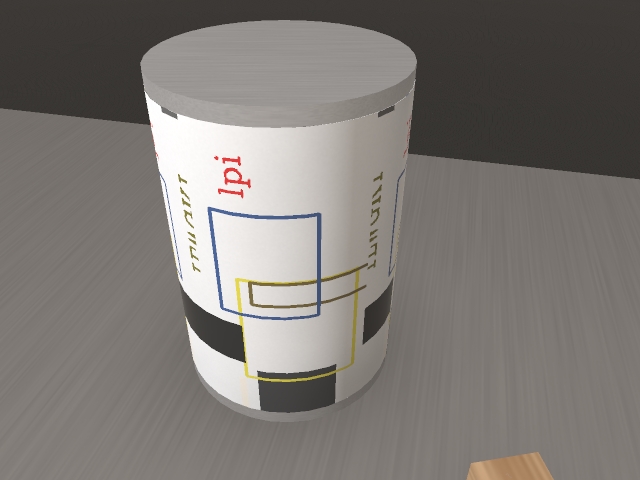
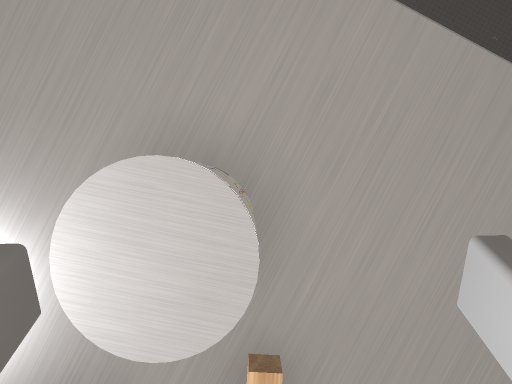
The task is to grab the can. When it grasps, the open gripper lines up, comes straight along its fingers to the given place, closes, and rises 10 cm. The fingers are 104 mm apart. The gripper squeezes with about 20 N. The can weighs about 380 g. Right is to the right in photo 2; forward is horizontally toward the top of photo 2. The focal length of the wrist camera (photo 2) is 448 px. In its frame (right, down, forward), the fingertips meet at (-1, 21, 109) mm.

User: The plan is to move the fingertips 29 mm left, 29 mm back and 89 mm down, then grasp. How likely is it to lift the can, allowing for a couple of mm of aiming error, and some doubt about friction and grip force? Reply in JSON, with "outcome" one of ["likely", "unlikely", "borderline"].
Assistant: {"outcome": "borderline"}

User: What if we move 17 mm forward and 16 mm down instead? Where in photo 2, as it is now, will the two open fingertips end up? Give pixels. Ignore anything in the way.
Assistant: (61, 206) and (436, 200)

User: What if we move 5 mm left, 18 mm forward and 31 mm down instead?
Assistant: (64, 200) and (399, 194)

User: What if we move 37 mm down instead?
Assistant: (88, 254) and (408, 248)

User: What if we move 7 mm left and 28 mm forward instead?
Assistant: (0, 166) and (434, 159)
